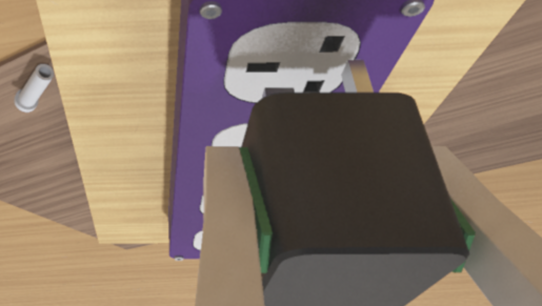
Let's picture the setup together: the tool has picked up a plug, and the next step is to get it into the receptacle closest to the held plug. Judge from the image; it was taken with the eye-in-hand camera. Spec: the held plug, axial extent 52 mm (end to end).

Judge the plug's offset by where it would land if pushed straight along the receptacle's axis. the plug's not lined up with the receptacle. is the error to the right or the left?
to the right
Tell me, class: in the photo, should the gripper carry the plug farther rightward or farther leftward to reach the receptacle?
It should carry it farther leftward.
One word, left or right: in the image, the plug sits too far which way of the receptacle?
right
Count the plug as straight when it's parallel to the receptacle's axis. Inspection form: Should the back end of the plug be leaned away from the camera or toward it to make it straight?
The back end should be leaned 3° away from the camera.
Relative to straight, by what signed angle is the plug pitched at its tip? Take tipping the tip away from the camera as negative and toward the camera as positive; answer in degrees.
-3°
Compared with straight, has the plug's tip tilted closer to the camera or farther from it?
Farther from the camera.
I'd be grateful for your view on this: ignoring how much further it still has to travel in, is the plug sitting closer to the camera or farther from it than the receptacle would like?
closer
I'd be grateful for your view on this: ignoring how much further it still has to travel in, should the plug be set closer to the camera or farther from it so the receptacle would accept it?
farther
